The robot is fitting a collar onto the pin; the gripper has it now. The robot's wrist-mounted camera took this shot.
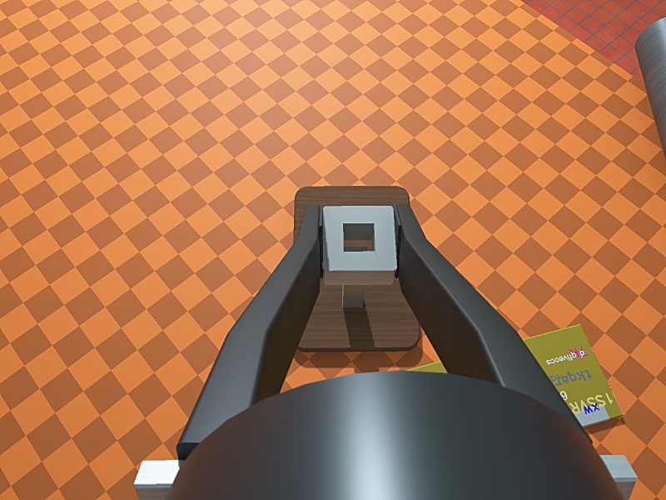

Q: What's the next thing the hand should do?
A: It's lined up and straight, so push it straight on.
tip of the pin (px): [355, 257]
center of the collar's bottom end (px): [357, 253]
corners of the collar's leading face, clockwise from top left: [323, 223], [389, 223], [393, 284], [323, 285]
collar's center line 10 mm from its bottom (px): [358, 242]
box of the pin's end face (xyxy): [343, 246, 367, 268]
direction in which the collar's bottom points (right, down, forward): [-0.01, 0.43, 0.90]
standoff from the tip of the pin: 2.0 mm
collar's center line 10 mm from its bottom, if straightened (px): [358, 242]
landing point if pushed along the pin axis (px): [357, 255]
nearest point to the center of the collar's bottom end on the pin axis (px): [355, 255]
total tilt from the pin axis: 0 deg
